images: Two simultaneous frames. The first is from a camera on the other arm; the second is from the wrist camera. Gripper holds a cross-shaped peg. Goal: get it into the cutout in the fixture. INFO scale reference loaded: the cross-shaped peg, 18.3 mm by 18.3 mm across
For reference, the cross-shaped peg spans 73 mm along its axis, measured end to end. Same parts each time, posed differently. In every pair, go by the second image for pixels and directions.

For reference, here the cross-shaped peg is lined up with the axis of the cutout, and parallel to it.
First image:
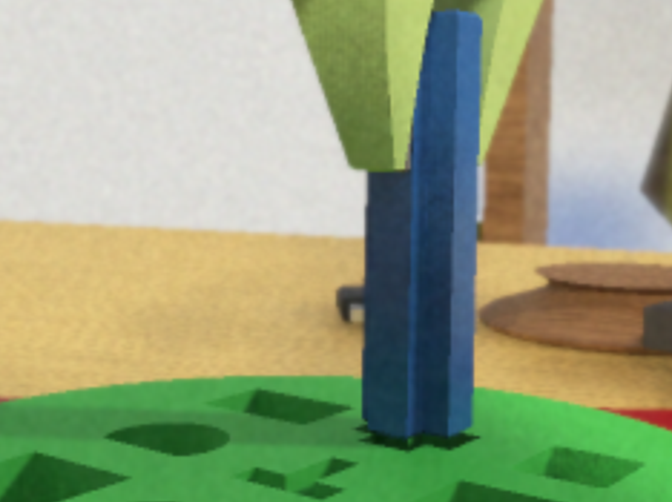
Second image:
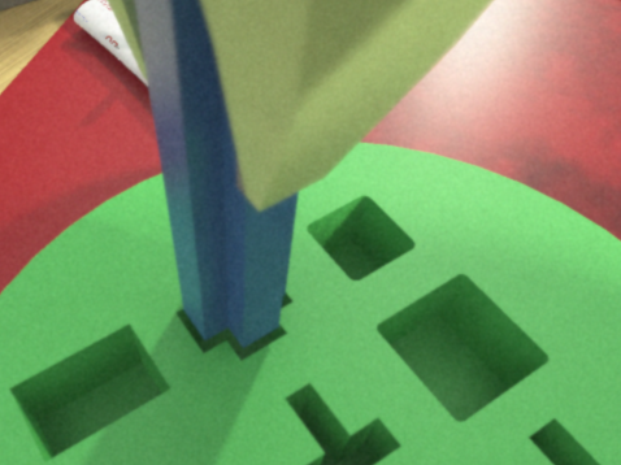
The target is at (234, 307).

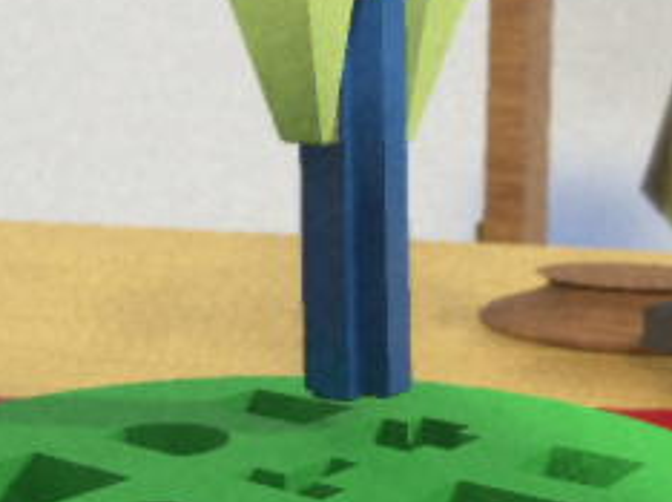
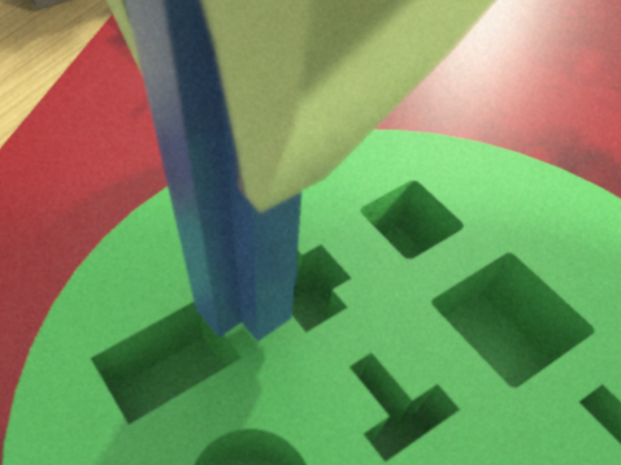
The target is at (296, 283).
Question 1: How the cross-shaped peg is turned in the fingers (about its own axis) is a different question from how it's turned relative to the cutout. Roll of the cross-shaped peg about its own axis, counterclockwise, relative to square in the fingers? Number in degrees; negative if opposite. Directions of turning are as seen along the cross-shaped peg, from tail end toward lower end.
+4
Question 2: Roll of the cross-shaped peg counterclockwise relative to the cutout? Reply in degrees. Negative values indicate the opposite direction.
+4
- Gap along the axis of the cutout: 5.5 mm

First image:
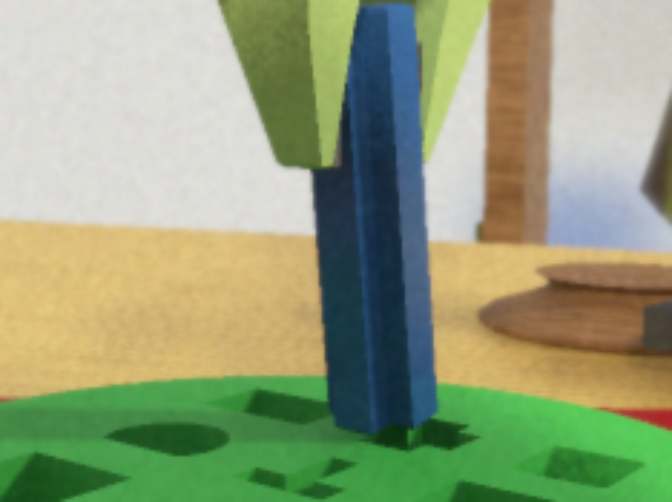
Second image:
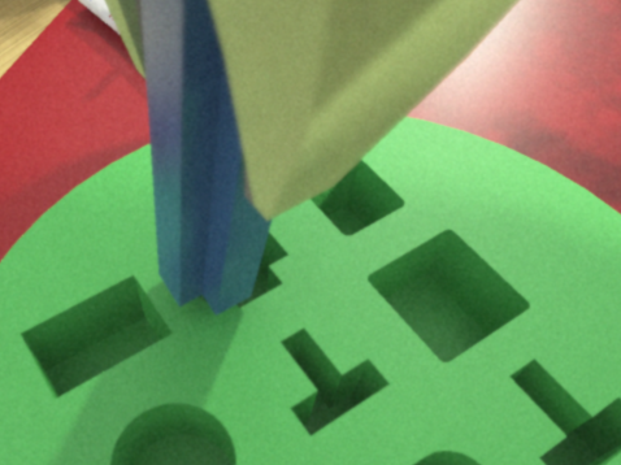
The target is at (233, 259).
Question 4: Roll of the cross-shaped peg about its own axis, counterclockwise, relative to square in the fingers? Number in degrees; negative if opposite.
0
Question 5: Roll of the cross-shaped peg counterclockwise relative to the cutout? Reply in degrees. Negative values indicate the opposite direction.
0
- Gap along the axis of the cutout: 2.3 mm

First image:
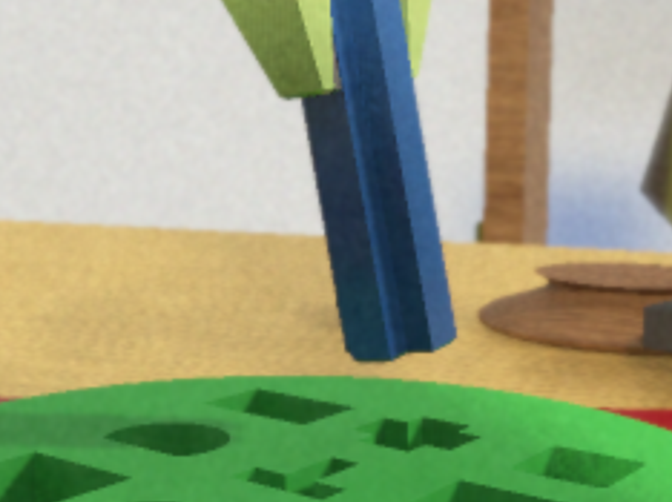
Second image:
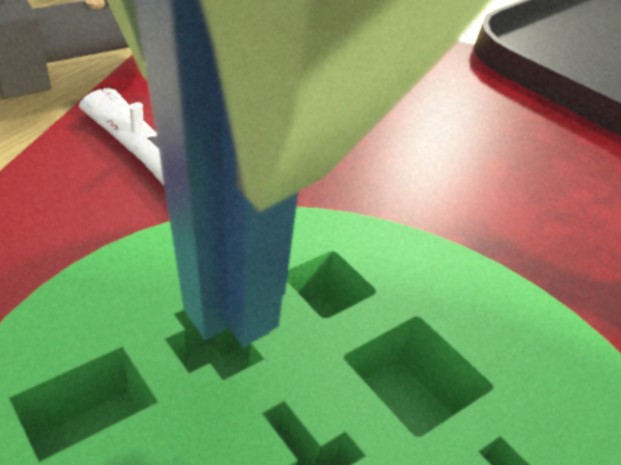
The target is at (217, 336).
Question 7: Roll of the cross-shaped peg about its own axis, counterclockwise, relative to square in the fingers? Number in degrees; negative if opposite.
0
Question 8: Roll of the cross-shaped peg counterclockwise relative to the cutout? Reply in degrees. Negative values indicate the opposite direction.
0
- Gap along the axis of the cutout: 15.9 mm

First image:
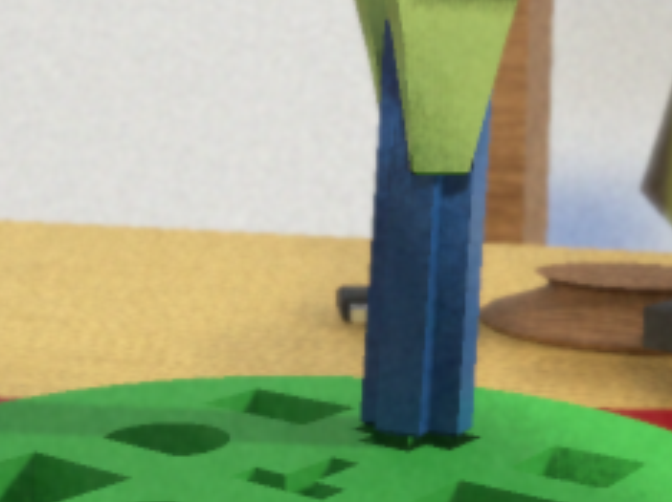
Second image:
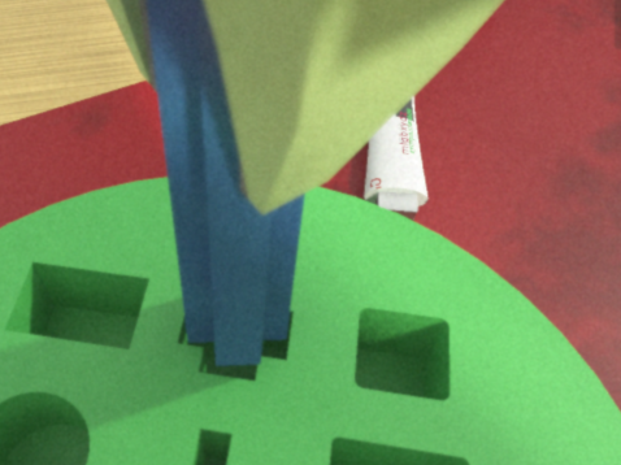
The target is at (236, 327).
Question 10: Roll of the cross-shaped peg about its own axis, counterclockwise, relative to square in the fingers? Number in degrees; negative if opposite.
-31
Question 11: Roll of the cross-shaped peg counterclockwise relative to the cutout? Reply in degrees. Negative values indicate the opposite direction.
+12
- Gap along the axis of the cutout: 0.9 mm
